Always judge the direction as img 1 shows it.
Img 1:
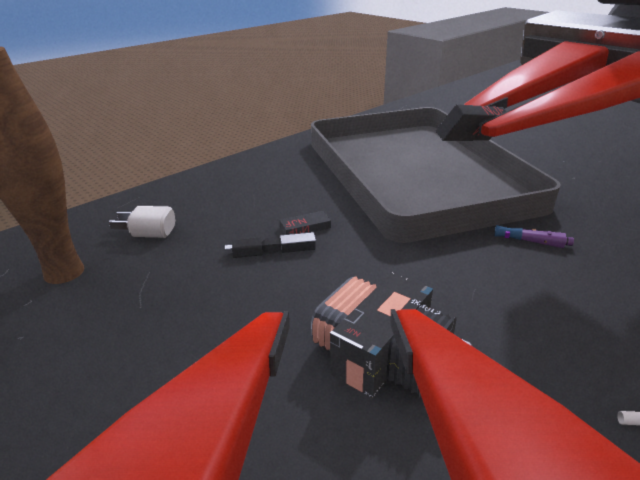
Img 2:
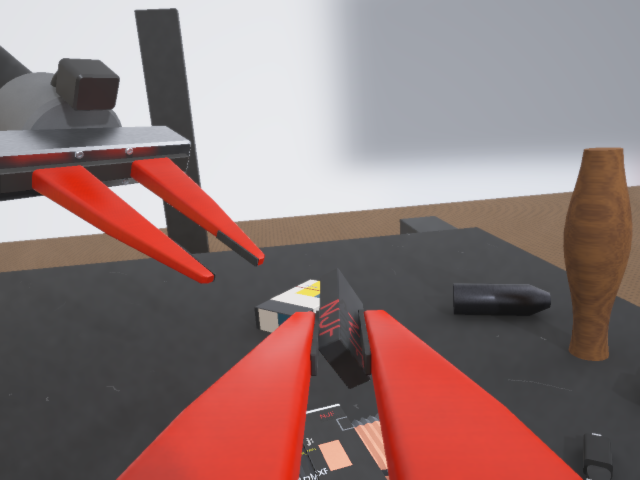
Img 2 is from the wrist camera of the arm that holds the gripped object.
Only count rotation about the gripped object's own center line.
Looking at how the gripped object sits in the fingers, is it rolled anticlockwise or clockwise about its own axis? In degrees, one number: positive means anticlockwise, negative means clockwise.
-29

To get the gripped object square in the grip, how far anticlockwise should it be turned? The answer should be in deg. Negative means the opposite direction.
29
